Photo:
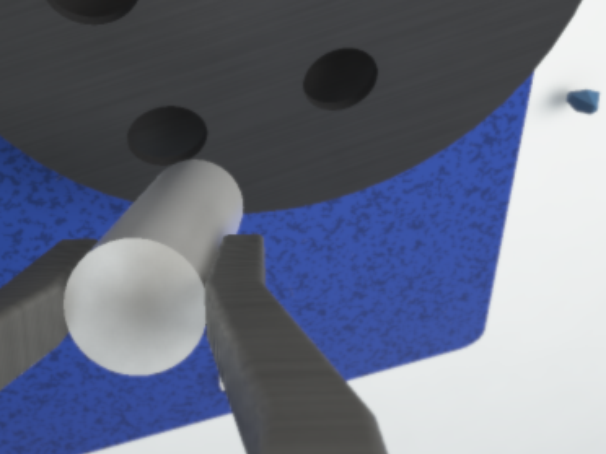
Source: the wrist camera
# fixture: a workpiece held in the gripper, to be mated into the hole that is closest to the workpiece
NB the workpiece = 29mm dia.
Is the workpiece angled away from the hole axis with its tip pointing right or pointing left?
right
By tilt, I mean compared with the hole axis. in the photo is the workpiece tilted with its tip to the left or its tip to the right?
right
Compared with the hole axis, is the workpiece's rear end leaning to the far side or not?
no
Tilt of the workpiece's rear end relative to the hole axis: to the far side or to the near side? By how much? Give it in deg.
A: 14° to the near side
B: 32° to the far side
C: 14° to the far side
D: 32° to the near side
D
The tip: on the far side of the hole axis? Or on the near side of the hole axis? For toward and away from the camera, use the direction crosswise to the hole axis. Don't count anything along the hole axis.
near side
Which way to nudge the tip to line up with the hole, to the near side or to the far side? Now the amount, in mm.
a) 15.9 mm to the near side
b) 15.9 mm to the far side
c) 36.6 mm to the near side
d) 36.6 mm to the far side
b
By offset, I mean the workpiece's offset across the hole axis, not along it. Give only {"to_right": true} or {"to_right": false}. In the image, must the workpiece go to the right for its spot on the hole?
{"to_right": false}
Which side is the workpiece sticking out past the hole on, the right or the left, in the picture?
right
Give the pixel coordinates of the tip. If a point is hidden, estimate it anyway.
[195, 206]
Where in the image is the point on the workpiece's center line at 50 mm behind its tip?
[156, 271]
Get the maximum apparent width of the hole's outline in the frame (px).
81 px
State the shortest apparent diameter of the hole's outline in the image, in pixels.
59 px
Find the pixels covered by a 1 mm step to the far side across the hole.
2.0
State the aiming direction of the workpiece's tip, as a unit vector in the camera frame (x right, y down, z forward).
[0.00, -0.12, 0.99]
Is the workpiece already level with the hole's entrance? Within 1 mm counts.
no
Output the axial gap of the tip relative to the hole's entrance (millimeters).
51.2 mm
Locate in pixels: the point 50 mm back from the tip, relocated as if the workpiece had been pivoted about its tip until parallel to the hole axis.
[218, 356]
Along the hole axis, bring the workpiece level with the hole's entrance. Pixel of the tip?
[179, 102]
